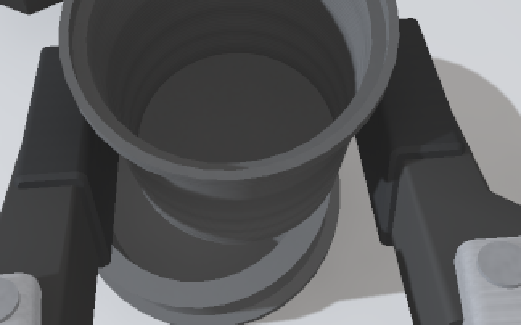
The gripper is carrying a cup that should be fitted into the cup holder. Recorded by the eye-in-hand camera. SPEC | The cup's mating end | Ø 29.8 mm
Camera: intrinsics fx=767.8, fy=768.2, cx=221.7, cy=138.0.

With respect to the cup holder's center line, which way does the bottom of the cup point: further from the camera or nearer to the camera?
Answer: nearer
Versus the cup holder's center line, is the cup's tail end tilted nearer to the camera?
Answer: no
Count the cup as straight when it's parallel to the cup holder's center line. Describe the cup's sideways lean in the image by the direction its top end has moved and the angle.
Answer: Right, 5°
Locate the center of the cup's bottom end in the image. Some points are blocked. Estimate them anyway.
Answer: (236, 141)
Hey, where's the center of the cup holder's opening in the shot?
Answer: (196, 170)
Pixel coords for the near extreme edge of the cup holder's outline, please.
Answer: (233, 274)
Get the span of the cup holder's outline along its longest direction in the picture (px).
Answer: 220
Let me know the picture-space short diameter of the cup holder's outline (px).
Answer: 209
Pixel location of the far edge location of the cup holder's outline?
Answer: (162, 75)
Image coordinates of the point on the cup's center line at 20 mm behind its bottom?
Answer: (231, 74)
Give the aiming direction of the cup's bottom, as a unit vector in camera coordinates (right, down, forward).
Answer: [0.05, 0.40, 0.91]
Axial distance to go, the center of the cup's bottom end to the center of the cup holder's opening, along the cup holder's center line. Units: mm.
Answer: 13.3 mm
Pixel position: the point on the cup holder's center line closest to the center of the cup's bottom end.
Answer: (184, 145)
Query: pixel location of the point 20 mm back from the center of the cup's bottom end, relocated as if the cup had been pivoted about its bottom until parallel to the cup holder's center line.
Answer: (223, 90)
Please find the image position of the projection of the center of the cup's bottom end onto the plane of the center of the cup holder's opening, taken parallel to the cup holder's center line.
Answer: (242, 167)
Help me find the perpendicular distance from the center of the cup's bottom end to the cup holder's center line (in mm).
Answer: 7.4
